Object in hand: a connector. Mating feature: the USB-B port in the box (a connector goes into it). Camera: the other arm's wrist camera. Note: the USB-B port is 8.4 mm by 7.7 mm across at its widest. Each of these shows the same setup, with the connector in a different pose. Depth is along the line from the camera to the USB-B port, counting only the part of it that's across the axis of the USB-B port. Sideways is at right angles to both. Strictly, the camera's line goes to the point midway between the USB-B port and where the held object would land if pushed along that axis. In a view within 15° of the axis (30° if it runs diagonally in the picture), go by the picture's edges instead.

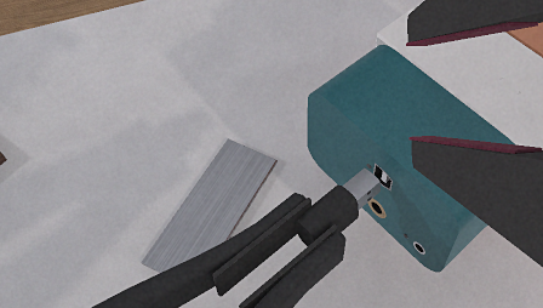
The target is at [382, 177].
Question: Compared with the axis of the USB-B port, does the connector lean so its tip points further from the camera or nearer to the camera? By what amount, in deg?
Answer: 0 deg

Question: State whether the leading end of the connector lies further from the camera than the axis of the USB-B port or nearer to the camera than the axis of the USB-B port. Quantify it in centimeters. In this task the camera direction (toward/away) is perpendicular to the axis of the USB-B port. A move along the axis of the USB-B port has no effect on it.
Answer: 0.42 cm nearer

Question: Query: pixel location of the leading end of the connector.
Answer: [373, 180]

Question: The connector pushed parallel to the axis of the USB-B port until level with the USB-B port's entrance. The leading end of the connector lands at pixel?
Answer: [384, 171]

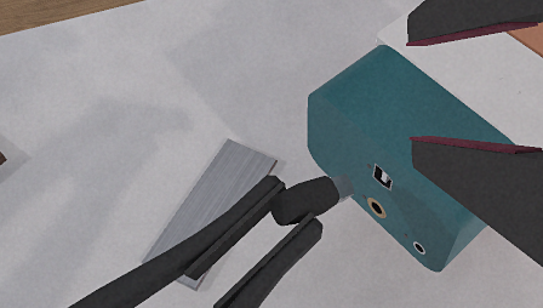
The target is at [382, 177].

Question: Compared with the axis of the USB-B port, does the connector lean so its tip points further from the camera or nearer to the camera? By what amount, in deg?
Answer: 32 deg further

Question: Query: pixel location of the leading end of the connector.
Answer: [344, 188]

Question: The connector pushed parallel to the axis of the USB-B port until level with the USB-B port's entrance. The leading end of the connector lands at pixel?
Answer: [374, 163]

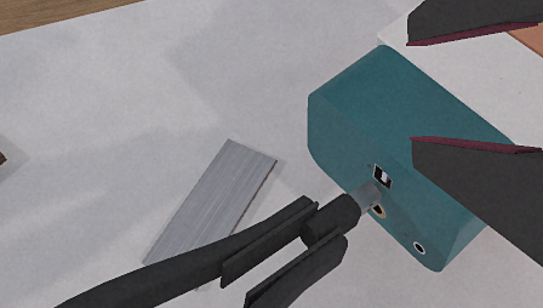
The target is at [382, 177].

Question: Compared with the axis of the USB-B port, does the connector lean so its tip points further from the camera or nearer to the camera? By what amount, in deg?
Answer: 8 deg further

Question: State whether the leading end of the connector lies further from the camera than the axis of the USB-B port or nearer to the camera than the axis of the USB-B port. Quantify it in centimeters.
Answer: 0.79 cm further

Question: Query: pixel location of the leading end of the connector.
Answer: [374, 192]

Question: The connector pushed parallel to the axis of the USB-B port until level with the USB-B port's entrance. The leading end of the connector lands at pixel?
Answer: [379, 188]

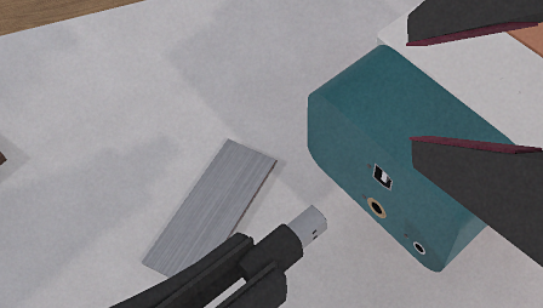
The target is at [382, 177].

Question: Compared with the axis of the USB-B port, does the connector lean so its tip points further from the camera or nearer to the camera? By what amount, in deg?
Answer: 1 deg nearer

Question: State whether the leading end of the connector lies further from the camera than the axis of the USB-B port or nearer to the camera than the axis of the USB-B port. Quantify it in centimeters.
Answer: 0.11 cm further

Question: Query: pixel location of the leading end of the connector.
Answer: [320, 217]

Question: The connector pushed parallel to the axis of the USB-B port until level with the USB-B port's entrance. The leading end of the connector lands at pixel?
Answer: [375, 171]
